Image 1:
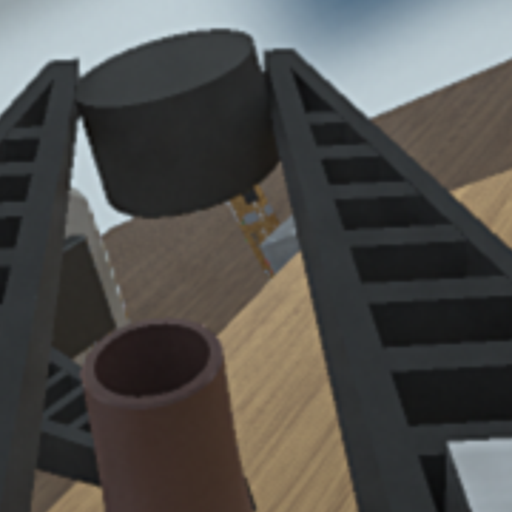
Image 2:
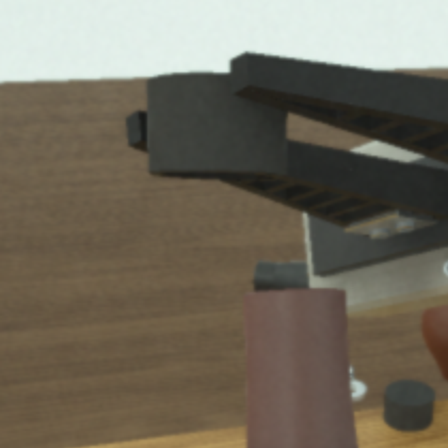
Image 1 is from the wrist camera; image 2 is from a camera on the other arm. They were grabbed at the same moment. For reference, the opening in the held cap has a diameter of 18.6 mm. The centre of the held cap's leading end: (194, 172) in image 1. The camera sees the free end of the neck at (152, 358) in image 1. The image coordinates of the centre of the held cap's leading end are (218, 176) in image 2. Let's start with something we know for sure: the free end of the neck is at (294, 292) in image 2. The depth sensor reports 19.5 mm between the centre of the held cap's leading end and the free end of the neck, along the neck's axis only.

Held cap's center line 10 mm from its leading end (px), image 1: (172, 98)
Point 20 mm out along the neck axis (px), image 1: (127, 210)
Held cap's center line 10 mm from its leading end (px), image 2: (217, 113)
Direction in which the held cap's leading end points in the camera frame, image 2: [-0.02, 0.98, 0.19]
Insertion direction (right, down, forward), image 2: [0.05, 1.00, 0.07]
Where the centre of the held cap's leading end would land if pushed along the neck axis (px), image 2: (224, 295)
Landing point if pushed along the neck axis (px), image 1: (215, 309)
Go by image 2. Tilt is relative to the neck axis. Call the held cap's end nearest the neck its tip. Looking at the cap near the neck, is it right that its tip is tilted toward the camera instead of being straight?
No
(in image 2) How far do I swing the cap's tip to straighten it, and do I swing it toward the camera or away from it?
7°, toward the camera
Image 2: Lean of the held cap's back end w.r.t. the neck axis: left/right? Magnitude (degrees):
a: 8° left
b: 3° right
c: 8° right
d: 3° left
b
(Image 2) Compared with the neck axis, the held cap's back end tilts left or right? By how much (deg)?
3° right
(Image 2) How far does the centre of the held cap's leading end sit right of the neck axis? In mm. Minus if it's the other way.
-11.7
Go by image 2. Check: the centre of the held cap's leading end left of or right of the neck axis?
Left
